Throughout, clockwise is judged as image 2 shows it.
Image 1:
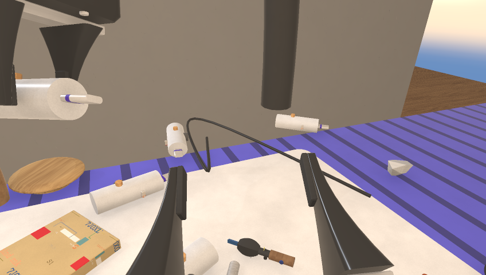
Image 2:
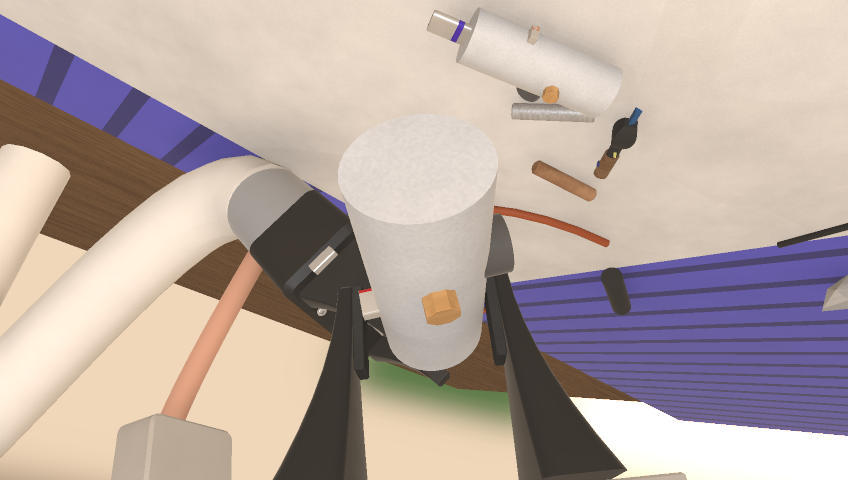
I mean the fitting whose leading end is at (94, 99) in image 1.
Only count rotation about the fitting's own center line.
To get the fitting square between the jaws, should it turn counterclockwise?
no
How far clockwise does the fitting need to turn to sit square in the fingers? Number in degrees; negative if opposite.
8
